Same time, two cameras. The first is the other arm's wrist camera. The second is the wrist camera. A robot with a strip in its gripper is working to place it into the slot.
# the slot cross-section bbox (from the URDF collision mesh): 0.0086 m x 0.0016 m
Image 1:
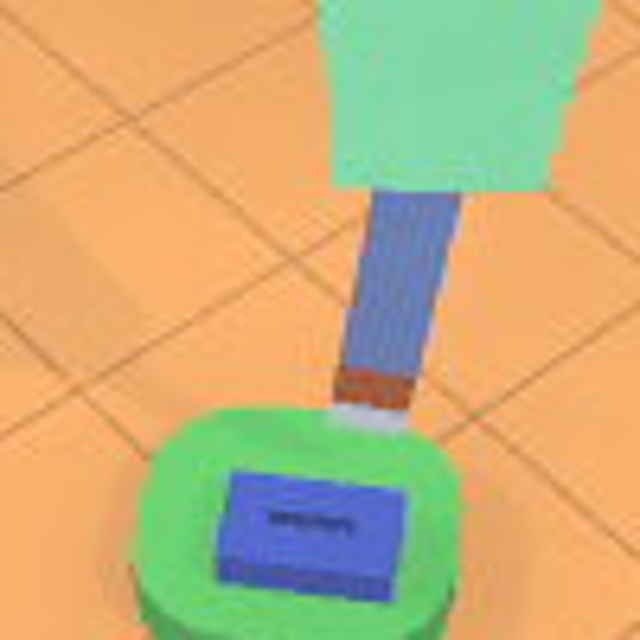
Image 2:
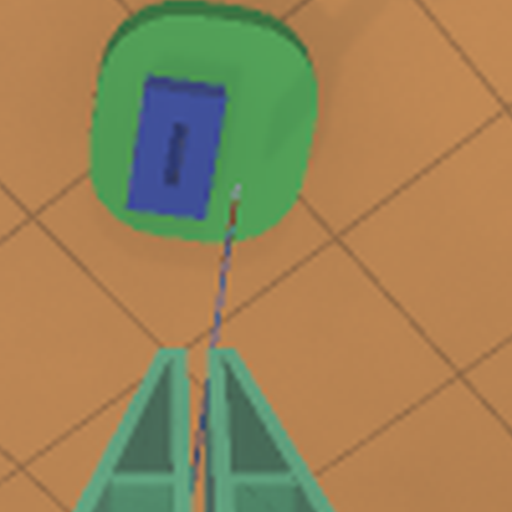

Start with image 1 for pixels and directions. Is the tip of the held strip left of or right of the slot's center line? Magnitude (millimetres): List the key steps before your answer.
Tip at (365, 427), slot at (311, 519)
Gap along the axis ≈ 5.2 mm
Pushed straight in, it lands at (363, 460)
Its miss has a component of 49.4 px right
Scale that way ≈ 10.14 px/mm
Offset = 49.4 / 10.14 = 4.9 mm
Final answer: 4.9 mm right
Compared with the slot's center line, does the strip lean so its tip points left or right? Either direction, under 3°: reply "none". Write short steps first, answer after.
Tip at (365, 427)
30 mm back along its center line: (406, 242)
If it were straight, that would be at (375, 212)
The difference has a component of 31.8 px right
At about 11.31 px/mm, that's 31.8 / 11.31 = 2.8 mm
Its back end leans asin(2.8 / 30) = 5° that way, so its tip points left
Final answer: Left
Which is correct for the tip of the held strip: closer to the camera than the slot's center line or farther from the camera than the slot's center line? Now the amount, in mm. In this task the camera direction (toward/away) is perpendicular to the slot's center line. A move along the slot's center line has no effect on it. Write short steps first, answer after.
Image 1: tip at (365, 427), slot at (311, 519)
Image 2: tip at (233, 209), slot at (175, 156)
Let g be the gap along the axis, d the offset away from image 1's camera, and s the offset to the right in image 1
s ≈ 4.9 mm
In image 1 it looks 9.1 mm out along the axis: 0.61 g + 0.8 d - 0.01 s = 9.1
In image 2 it looks 7.3 mm across the axis (right is positive): 1.0 d - 0.06 s = 7.3
Solving: g = 5.0 mm, d = 7.6 mm
Final answer: 7.6 mm farther
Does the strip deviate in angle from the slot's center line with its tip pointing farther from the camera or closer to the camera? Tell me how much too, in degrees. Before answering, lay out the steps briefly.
Tip at (365, 427)
30 mm back along its center line: (406, 242)
If it were straight, that would be at (375, 212)
The difference has a component of 26.1 px closer to the camera
At about 8.08 px/mm, that's 26.1 / 8.08 = 3.2 mm
Its back end leans asin(3.2 / 30) = 6° that way, so its tip points farther from the camera
Final answer: 6° farther
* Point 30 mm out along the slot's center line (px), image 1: (316, 313)
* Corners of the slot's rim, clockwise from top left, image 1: (269, 507), (356, 518), (354, 532), (266, 521)
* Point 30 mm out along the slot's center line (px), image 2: (177, 262)
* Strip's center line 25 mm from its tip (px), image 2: (217, 318)
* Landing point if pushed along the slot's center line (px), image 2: (232, 191)
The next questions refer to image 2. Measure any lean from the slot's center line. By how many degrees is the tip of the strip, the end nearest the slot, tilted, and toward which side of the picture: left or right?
7° to the right
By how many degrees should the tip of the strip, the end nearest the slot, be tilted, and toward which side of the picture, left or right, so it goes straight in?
7° to the left
